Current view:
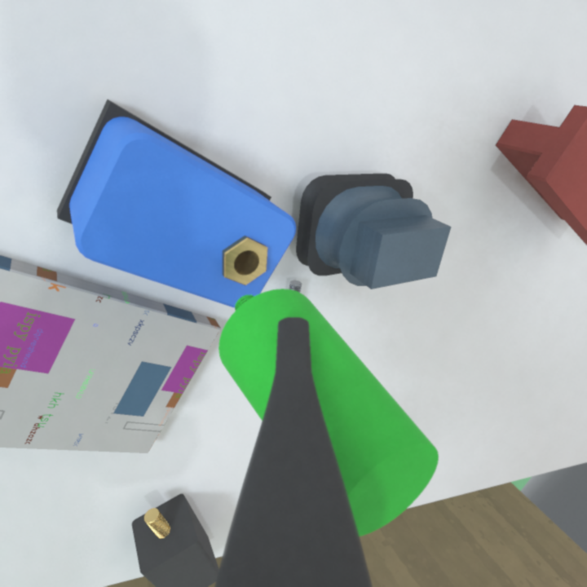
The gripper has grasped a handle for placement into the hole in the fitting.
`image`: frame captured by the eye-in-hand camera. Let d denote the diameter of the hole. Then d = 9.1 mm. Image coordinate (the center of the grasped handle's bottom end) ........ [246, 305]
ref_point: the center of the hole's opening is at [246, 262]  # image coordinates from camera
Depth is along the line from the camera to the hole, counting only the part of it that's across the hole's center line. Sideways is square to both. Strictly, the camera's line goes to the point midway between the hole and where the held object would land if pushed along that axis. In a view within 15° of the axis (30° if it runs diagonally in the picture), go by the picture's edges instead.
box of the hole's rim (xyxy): [233, 250, 259, 275]
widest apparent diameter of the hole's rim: 27 px
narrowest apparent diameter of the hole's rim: 23 px
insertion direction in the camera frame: [-0.47, -0.47, 0.75]
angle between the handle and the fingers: 28°
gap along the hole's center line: 12 mm
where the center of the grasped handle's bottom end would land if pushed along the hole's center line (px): [232, 286]
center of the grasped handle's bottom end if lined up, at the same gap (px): [262, 279]
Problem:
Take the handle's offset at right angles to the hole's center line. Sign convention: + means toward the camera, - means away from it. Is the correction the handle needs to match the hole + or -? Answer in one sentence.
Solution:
The correction is +.
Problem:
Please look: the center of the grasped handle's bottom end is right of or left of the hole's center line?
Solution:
left
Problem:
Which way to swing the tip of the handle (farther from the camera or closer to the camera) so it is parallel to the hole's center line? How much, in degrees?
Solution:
closer, 1°
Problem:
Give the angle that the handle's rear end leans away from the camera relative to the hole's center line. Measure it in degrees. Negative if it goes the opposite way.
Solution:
-1
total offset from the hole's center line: 10 mm
